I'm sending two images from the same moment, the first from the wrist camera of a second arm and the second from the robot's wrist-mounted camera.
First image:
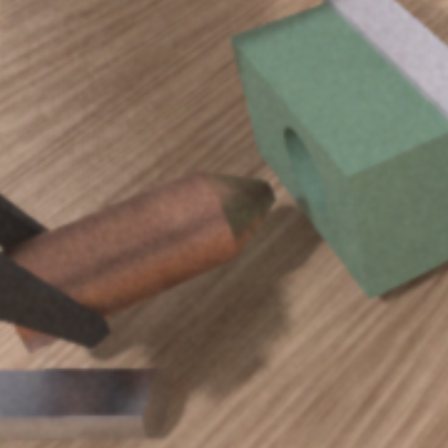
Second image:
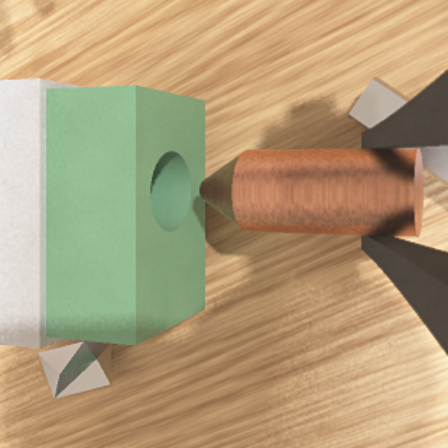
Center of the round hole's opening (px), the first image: (305, 170)
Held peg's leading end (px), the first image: (270, 190)
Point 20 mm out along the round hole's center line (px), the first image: (228, 203)
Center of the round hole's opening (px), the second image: (172, 191)
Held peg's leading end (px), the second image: (203, 189)
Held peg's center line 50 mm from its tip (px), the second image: (375, 192)
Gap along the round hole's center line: 9.6 mm
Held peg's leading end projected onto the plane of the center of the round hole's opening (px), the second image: (174, 189)
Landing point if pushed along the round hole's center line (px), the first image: (306, 175)
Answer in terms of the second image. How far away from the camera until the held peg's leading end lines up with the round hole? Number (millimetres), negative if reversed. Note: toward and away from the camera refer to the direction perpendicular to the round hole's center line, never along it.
-1.2
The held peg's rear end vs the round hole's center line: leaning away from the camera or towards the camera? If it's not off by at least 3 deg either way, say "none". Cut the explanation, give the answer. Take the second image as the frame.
none
